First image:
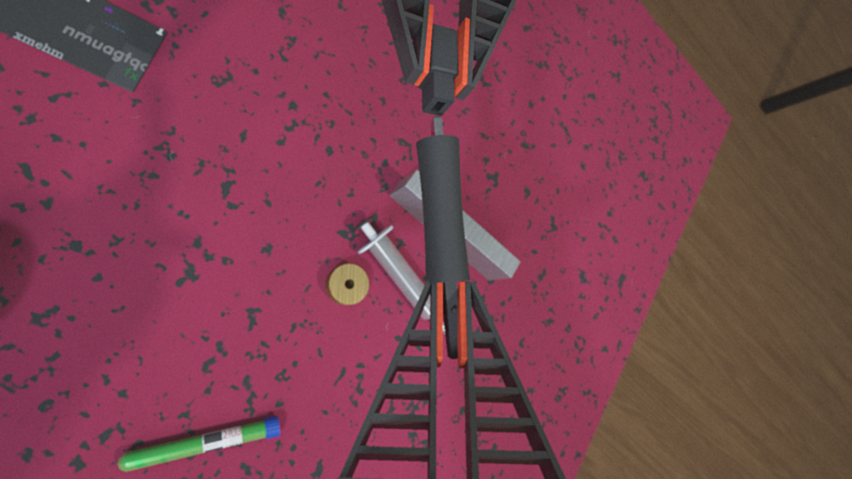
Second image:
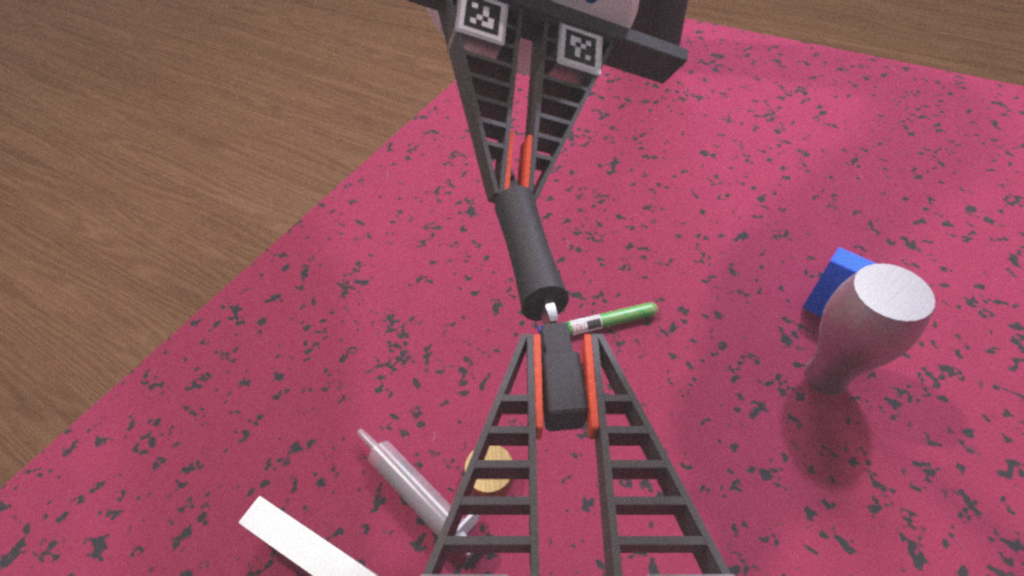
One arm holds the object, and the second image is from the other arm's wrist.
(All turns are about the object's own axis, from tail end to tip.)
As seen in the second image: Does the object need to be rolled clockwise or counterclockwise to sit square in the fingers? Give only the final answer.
clockwise
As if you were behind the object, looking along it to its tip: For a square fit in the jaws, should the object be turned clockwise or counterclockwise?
counterclockwise
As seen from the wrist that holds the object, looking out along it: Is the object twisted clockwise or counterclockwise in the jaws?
clockwise
